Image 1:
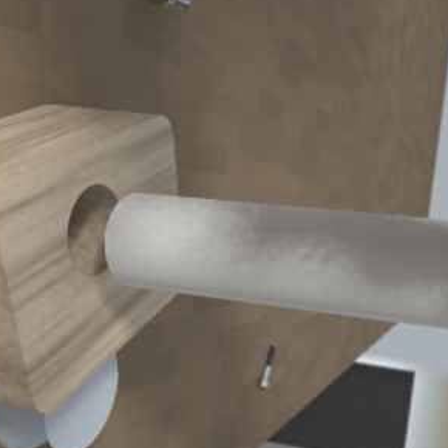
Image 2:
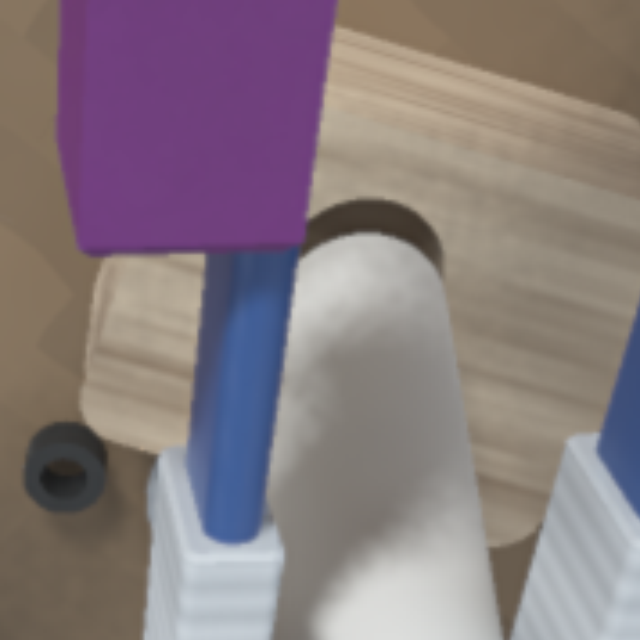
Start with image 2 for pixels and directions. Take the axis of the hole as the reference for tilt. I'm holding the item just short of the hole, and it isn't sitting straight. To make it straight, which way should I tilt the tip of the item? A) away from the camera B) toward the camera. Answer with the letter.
B

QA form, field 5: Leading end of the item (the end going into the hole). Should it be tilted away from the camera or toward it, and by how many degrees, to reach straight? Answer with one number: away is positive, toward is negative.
-6°

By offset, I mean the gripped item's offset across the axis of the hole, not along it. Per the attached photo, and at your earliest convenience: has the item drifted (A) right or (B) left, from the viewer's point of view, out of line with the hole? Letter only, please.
B

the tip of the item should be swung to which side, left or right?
left

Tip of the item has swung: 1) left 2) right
2
